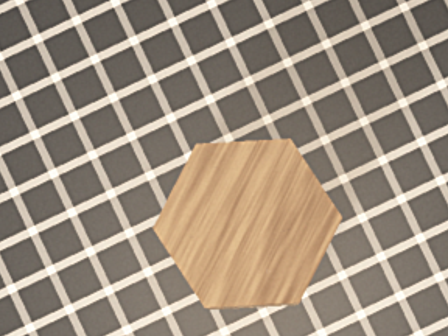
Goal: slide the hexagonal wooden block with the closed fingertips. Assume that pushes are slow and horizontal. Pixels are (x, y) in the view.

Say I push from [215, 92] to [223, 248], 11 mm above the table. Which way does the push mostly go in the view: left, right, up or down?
down

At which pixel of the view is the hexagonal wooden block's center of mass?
[248, 227]

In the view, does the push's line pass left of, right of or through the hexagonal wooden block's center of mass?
Left of it

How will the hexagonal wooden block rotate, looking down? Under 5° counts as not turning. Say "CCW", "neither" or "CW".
CCW
